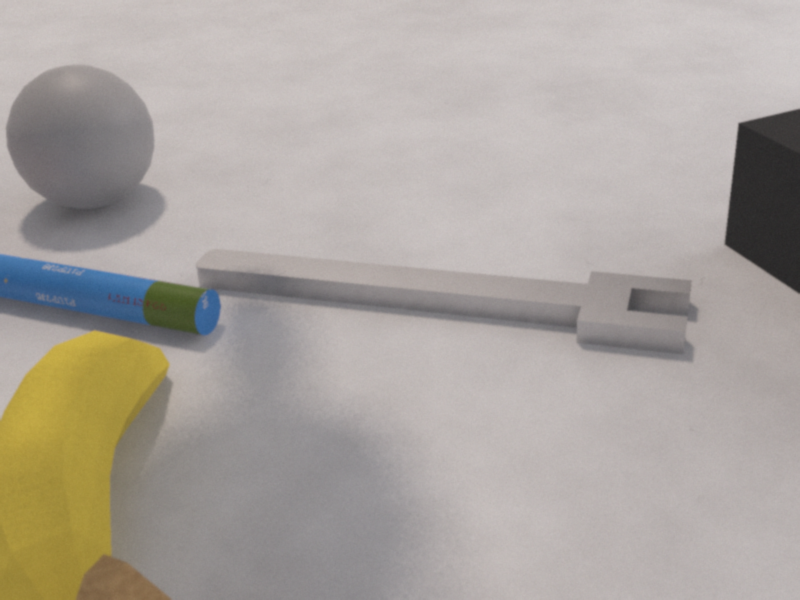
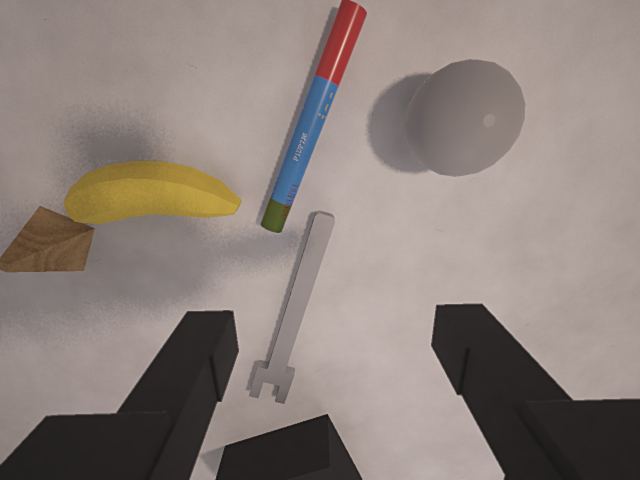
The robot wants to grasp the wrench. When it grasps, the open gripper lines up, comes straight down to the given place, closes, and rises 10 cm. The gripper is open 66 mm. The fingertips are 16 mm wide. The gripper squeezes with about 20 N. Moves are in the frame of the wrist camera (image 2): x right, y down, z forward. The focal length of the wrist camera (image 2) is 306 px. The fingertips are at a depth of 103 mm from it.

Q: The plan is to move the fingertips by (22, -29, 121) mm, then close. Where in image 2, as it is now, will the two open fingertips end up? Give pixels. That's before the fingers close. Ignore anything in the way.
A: (311, 242) and (401, 240)

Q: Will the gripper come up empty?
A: Yes.

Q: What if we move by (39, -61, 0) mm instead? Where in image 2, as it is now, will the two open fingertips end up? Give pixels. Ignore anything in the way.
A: (352, 147) and (548, 142)
